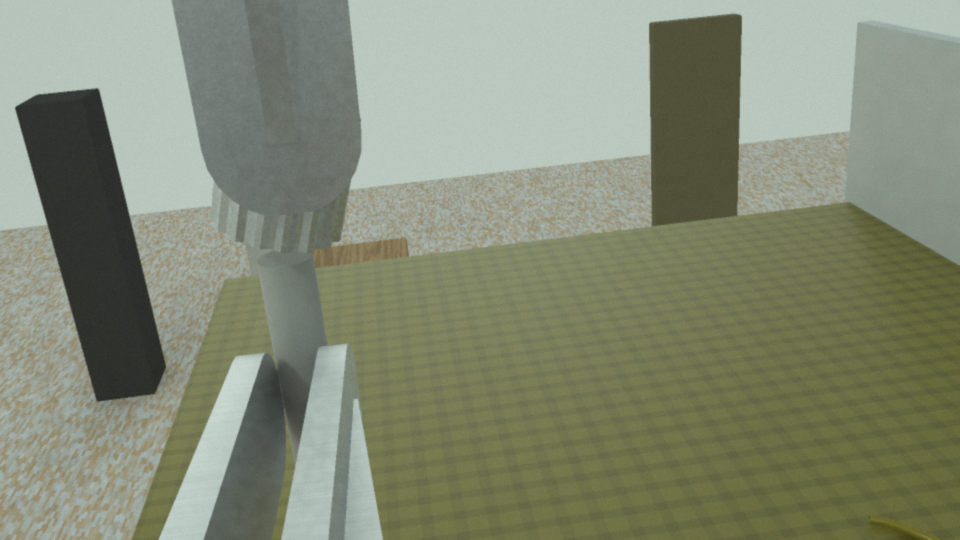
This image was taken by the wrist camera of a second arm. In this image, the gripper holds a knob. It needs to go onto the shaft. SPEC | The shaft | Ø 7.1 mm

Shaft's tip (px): x=284, y=257
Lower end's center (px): x=277, y=225
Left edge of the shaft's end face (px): x=256, y=261
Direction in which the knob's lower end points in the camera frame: [-0.22, 0.89, 0.40]
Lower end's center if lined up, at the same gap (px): x=278, y=220
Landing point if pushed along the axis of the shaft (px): x=283, y=262
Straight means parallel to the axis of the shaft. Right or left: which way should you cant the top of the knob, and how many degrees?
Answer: Left, 16 degrees
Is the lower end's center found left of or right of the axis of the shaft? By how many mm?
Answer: Left, 0.2 mm
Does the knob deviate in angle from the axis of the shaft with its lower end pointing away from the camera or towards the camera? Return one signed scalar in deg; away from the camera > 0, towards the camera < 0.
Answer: 7
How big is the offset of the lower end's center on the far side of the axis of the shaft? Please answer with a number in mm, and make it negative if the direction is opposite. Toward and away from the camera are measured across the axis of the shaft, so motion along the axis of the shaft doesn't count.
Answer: -2.0
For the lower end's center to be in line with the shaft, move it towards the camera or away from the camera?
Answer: Away
